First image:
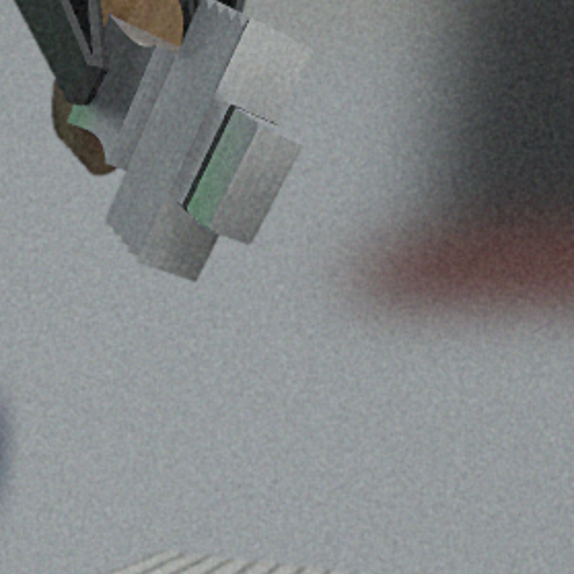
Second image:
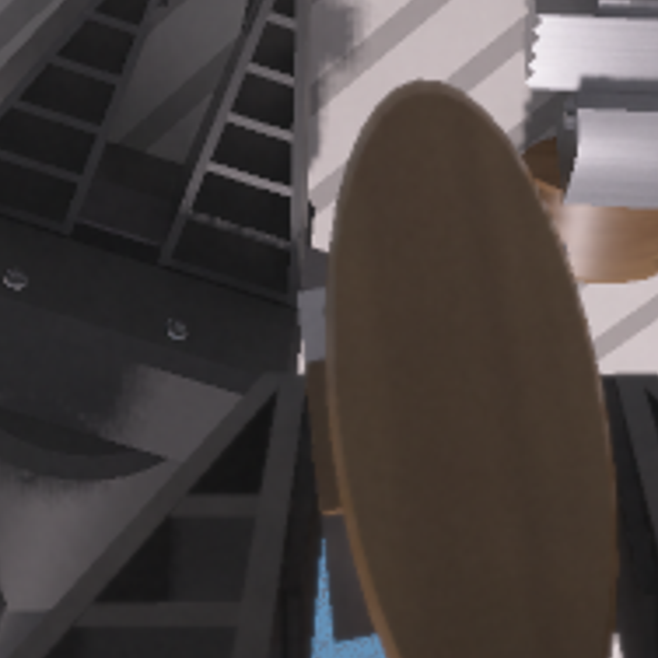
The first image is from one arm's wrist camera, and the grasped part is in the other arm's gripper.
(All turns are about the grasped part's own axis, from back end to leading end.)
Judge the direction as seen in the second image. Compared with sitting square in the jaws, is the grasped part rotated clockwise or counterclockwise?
Counterclockwise
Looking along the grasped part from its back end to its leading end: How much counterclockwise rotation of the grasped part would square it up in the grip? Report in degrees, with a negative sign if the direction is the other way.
-9
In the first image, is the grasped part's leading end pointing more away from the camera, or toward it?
Toward
